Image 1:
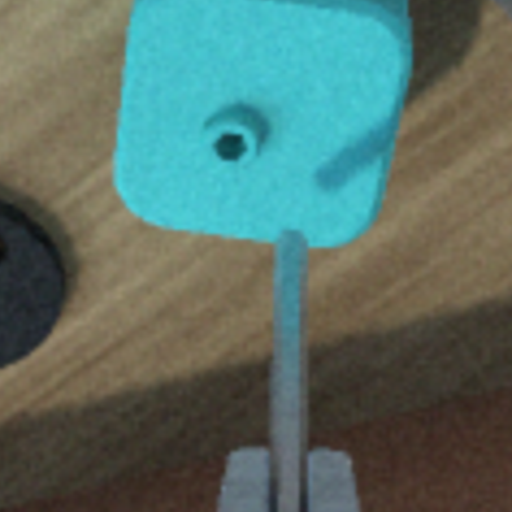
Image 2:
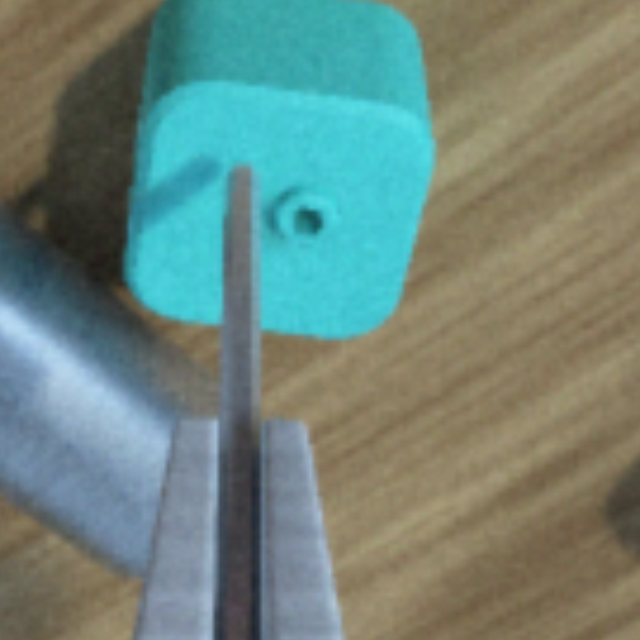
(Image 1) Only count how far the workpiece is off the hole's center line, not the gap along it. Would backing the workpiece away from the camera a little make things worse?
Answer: Yes
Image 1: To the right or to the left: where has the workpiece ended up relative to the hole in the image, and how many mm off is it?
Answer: To the right, 6.3 mm
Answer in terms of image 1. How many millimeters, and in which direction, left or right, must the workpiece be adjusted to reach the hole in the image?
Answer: 6.3 mm, left
